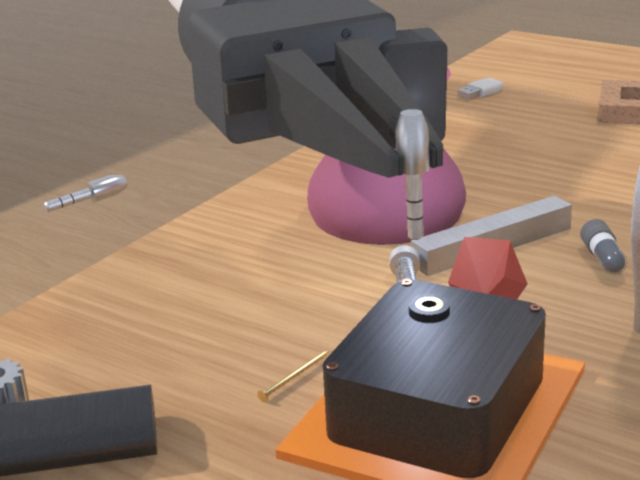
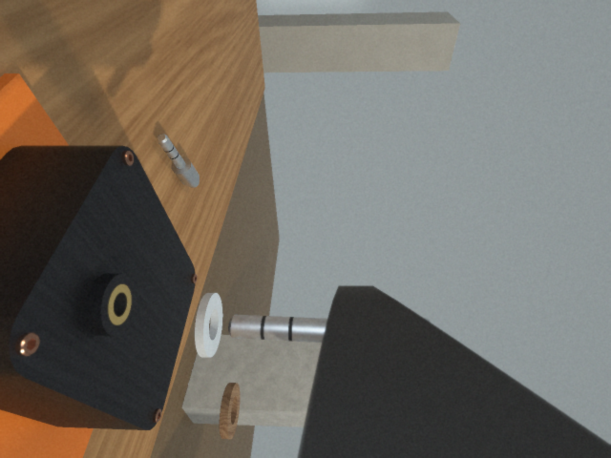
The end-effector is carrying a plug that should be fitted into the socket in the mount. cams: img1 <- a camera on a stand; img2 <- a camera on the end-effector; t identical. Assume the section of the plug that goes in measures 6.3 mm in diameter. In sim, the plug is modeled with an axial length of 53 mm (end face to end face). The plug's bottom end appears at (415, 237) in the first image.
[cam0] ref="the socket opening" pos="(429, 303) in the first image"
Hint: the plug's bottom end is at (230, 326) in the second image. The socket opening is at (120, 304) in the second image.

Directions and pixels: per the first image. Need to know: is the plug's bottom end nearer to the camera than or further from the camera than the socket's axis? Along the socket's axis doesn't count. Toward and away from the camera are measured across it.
Nearer
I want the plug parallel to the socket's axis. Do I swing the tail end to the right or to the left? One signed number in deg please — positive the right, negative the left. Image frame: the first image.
1.2
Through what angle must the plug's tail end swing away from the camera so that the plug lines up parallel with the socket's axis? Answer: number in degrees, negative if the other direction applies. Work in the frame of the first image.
-1.9
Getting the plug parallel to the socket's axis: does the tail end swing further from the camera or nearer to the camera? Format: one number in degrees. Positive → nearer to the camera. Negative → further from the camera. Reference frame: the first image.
1.9
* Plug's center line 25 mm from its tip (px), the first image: (413, 180)
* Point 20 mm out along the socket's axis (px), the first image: (428, 261)
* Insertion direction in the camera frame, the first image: [0.05, 0.90, 0.44]
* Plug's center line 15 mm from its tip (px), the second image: (284, 328)
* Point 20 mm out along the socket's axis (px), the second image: (189, 305)
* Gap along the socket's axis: 31.7 mm
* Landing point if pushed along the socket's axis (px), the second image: (119, 323)
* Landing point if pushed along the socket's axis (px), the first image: (416, 305)
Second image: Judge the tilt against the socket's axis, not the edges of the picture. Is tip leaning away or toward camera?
away
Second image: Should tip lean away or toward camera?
toward
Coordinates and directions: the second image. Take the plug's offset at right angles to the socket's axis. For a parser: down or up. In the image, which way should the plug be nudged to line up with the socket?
up
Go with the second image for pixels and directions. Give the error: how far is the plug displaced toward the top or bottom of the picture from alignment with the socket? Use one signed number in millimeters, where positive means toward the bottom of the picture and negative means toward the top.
+5.2 mm
